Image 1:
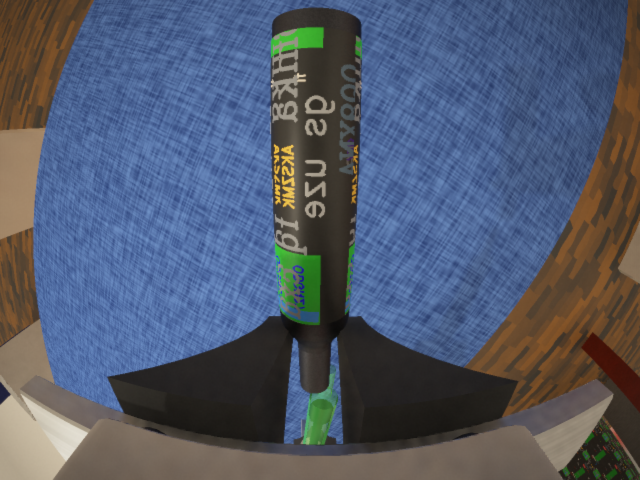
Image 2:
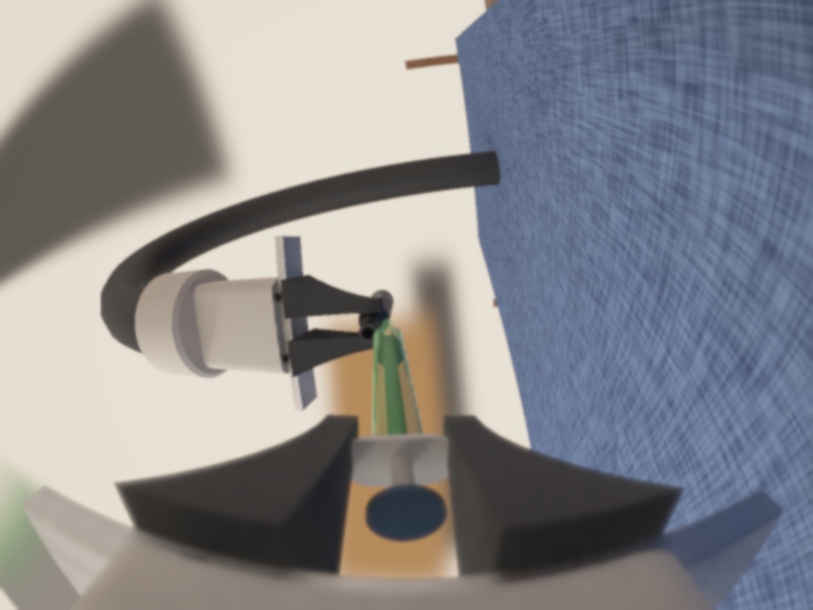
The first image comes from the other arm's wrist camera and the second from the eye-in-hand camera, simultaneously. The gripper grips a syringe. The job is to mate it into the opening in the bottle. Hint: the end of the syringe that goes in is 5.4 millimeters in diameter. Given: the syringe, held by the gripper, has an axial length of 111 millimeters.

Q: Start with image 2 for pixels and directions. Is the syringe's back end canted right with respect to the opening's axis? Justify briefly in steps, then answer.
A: Leading end at [387, 323]
50 mm back along its center line: [391, 370]
If it were straight, that would be at [378, 359]
The difference has a component of 12.6 px right
At about 3.18 px/mm, that's 12.6 / 3.18 = 4.0 mm
Its back end leans asin(4.0 / 50) = 5° that way, so its leading end points left
Answer: yes
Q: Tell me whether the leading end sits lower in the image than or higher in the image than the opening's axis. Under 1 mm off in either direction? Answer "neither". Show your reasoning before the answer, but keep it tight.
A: Leading end at [387, 323], opening at [367, 333]
Gap along the axis ≈ 4.5 mm
Pushed straight in, it lands at [387, 321]
Its miss has a component of 11.9 px up in the image
Scale that way ≈ 2.09 px/mm
Offset = 11.9 / 2.09 = 5.7 mm
Answer: higher
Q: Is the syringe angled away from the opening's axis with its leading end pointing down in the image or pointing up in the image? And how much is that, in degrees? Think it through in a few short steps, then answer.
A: Leading end at [387, 323]
50 mm back along its center line: [391, 370]
If it were straight, that would be at [378, 359]
The difference has a component of 11.7 px down in the image
At about 2.99 px/mm, that's 11.7 / 2.99 = 3.9 mm
Its back end leans asin(3.9 / 50) = 4° that way, so its leading end points up in the image
Answer: up, 4°
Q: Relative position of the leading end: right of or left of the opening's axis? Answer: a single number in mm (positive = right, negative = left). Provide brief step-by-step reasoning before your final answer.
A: Leading end at [387, 323], opening at [367, 333]
Gap along the axis ≈ 4.5 mm
Pushed straight in, it lands at [387, 321]
Its miss has a component of 19.9 px right
Scale that way ≈ 2.14 px/mm
Offset = 19.9 / 2.14 = 9.3 mm
Answer: 9.3
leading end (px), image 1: [329, 369]
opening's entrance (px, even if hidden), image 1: [314, 382]
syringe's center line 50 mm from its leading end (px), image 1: [317, 426]
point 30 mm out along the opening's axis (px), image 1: [314, 426]
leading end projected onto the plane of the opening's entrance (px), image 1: [330, 360]
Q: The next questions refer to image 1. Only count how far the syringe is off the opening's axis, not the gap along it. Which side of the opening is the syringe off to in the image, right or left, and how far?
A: Right, 4.9 mm
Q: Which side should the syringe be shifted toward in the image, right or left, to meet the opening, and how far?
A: Left, 4.9 mm
